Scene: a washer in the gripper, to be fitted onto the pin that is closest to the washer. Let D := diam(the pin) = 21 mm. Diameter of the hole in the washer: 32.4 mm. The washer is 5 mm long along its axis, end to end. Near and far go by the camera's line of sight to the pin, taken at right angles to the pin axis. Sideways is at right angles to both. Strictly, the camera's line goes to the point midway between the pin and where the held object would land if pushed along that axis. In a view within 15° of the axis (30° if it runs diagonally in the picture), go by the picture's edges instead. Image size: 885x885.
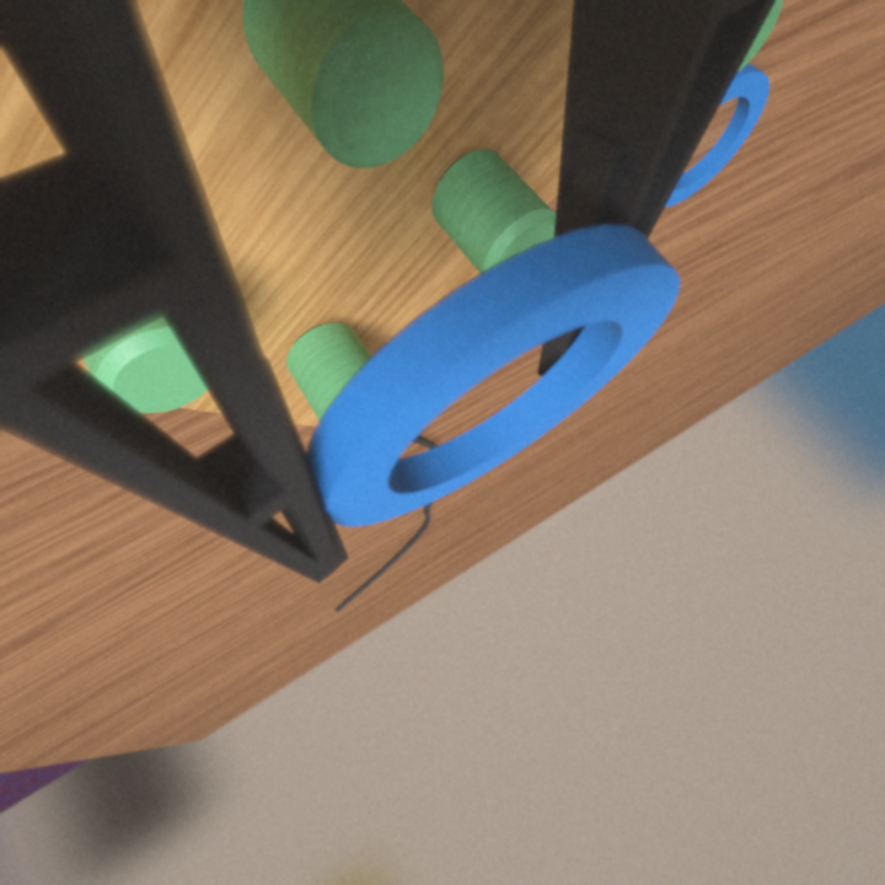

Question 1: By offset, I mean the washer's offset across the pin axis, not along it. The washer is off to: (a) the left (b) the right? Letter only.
a

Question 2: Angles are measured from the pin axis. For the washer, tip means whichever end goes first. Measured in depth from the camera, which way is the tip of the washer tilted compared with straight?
Toward the camera

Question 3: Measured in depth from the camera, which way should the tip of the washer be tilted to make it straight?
Away from the camera

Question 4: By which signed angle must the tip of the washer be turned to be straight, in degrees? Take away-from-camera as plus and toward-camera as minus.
+4.3°

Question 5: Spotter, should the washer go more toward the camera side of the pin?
Yes
